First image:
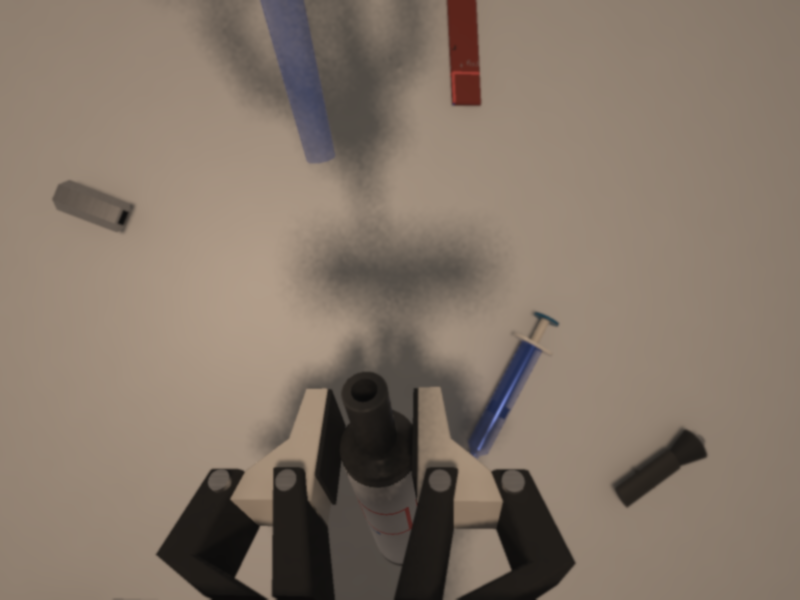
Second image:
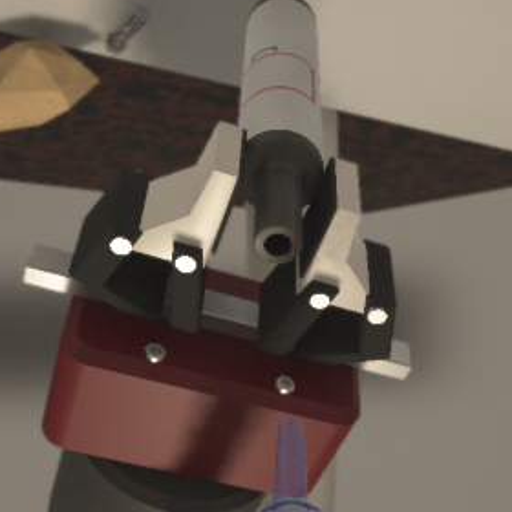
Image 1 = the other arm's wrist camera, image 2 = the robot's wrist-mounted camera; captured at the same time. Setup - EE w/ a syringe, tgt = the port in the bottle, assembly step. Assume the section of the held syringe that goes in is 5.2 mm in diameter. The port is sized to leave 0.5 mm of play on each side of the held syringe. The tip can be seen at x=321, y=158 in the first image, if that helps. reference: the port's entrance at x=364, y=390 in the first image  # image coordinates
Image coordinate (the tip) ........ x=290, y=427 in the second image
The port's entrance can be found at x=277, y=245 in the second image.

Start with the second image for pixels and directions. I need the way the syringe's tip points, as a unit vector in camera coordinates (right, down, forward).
[-0.01, -0.53, 0.85]
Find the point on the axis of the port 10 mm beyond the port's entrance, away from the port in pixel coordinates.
x=277, y=274
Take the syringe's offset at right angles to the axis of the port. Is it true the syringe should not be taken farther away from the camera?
No
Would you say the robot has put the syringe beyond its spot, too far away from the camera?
No
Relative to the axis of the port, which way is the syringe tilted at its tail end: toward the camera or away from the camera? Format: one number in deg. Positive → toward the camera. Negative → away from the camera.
+12.8
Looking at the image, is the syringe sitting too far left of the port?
No
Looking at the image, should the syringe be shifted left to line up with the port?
Yes
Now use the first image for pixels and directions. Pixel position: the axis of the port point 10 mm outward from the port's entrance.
x=357, y=364
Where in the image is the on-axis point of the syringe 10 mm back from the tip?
x=302, y=84
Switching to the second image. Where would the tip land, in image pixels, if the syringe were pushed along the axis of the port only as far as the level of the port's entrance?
x=291, y=229
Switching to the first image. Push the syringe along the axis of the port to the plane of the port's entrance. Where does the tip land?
x=371, y=371
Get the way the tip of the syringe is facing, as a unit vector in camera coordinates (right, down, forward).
[0.15, 0.81, 0.57]
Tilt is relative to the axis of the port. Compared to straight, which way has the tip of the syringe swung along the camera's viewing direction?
Toward the camera
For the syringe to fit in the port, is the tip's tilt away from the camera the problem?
No
